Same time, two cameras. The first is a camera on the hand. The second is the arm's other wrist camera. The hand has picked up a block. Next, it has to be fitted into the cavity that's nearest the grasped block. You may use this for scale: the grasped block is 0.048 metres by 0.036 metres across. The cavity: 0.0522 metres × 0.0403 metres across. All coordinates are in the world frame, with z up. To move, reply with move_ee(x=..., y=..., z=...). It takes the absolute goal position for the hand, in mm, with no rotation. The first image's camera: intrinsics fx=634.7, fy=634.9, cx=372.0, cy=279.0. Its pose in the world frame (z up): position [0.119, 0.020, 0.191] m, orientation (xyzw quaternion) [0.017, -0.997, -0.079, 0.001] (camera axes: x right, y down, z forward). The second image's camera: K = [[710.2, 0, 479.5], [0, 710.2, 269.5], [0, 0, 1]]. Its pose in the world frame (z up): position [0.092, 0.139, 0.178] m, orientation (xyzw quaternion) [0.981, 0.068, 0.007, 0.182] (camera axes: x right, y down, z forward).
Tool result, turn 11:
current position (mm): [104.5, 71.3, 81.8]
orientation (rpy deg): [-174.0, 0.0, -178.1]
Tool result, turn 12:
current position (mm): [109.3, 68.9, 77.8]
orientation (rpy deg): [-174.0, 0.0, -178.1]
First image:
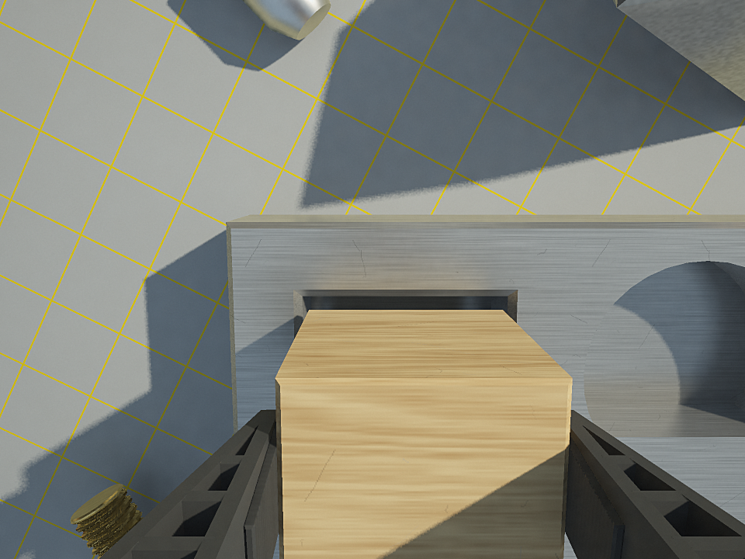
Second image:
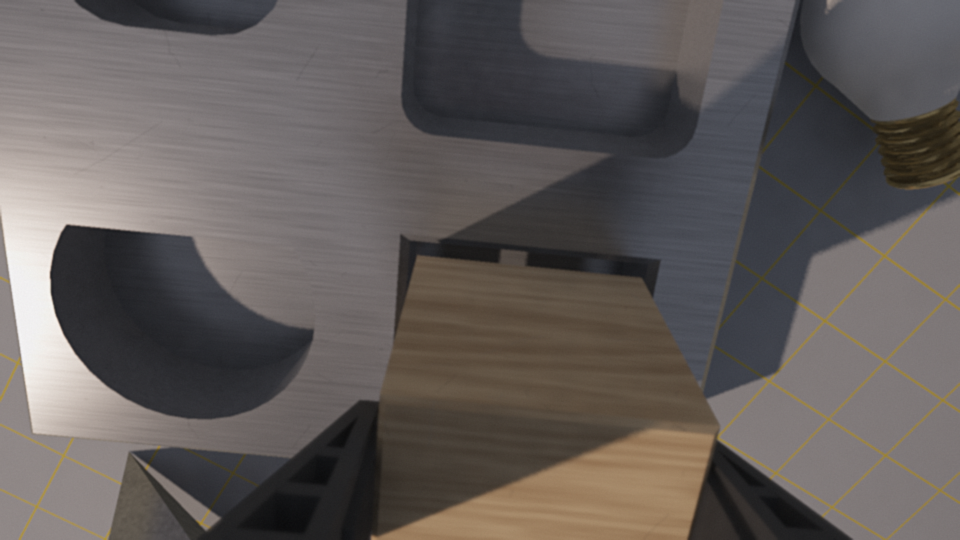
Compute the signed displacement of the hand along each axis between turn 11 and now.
[4.8, -2.4, -4.0]

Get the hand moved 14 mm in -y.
move_ee(x=109.3, y=54.9, z=77.8)

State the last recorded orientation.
[-174.0, 0.0, -178.1]

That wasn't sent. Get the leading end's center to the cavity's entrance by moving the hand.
move_ee(x=109.3, y=68.4, z=76.2)
